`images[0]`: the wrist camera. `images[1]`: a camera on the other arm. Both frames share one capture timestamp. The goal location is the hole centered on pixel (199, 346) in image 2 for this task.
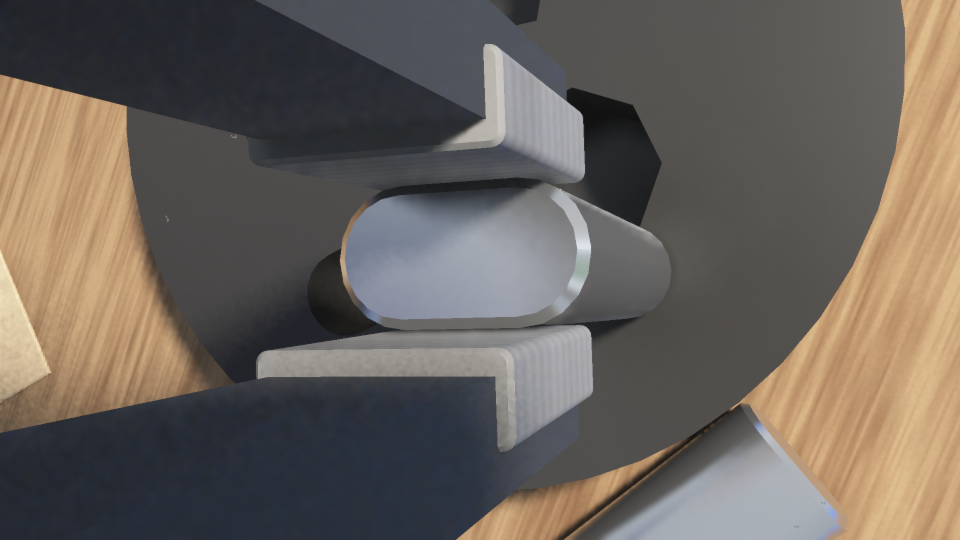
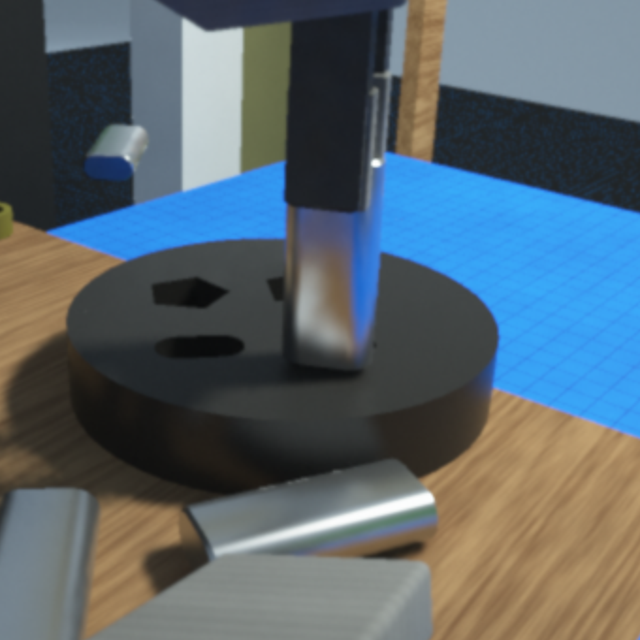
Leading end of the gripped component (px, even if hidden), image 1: (588, 273)
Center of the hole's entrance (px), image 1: (373, 278)
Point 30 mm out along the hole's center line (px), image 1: (295, 280)
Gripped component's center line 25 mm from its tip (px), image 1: (552, 268)
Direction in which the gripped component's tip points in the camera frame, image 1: [0.33, 0.03, 0.94]
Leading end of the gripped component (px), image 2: (326, 359)
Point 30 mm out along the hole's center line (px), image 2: (200, 260)
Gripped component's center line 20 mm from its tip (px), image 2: (329, 300)
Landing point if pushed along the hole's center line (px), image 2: (326, 365)
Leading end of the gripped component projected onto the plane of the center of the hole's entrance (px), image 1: (590, 273)
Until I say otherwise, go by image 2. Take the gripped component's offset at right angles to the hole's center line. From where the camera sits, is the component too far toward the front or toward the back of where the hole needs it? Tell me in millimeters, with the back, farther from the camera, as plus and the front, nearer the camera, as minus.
-11 mm
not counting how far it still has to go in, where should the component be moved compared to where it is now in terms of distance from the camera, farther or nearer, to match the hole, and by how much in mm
farther, 11 mm
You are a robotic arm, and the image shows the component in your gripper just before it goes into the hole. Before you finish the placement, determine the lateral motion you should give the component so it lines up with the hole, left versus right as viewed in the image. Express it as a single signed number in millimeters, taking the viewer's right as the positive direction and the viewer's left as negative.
-41 mm
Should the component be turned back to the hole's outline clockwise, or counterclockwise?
counterclockwise
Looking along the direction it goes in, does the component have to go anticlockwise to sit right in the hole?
Yes
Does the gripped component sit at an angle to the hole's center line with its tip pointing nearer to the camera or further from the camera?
Nearer
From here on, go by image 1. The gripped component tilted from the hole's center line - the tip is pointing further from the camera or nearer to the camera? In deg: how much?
1 deg nearer
